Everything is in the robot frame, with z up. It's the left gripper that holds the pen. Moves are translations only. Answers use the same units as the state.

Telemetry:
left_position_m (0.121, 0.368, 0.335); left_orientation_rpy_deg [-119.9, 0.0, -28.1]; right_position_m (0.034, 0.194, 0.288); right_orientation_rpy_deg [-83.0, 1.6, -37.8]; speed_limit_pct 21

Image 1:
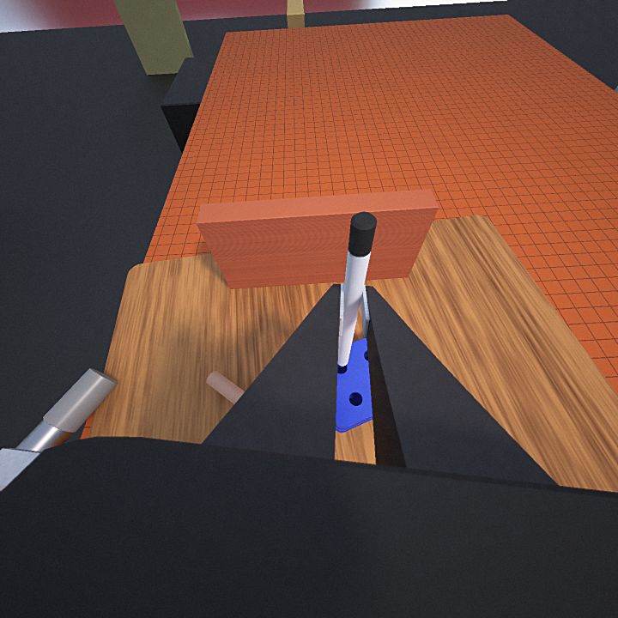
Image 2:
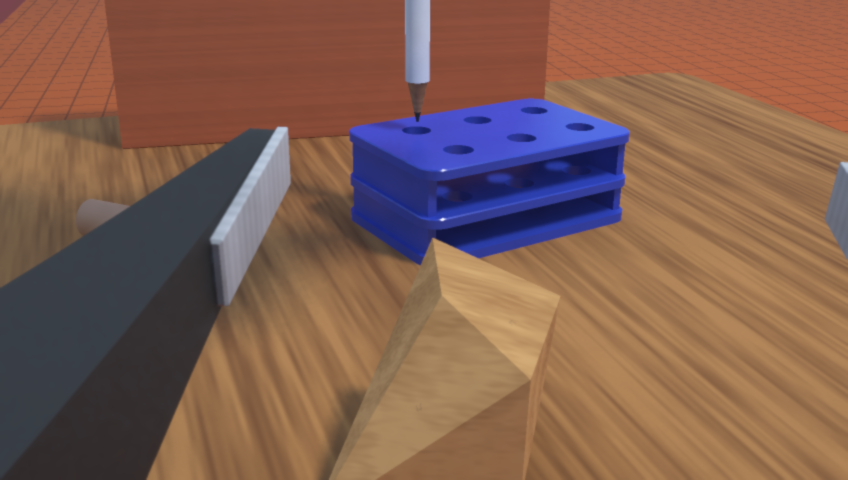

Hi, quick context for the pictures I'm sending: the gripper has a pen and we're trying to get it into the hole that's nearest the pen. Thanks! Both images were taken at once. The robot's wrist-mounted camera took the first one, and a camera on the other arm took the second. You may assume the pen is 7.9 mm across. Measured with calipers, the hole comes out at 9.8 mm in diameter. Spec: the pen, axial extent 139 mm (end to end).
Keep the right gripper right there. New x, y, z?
(0.034, 0.194, 0.288)

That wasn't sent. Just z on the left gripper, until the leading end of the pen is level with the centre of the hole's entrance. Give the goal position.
(0.121, 0.368, 0.332)
